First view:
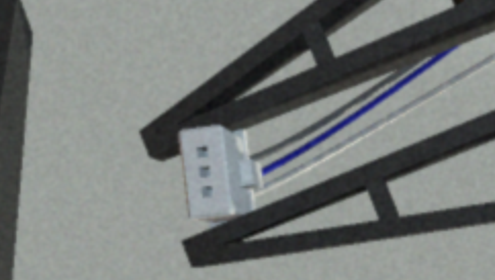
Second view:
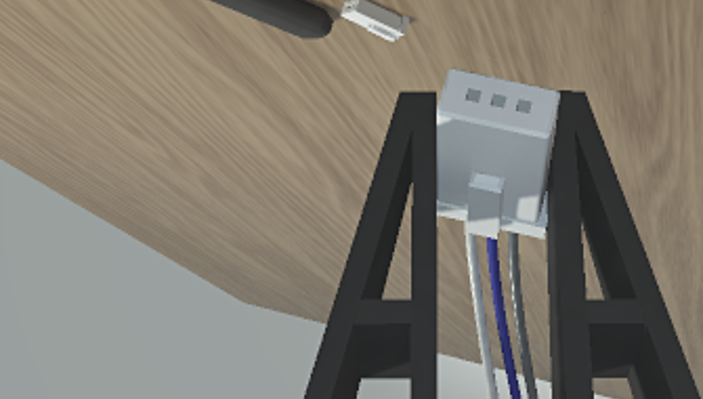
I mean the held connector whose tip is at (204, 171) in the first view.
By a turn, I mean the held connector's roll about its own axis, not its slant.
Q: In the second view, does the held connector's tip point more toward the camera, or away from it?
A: Toward
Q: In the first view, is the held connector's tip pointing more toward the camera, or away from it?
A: Toward
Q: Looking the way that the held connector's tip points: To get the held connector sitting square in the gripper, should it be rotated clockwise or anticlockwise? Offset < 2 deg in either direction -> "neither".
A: Clockwise
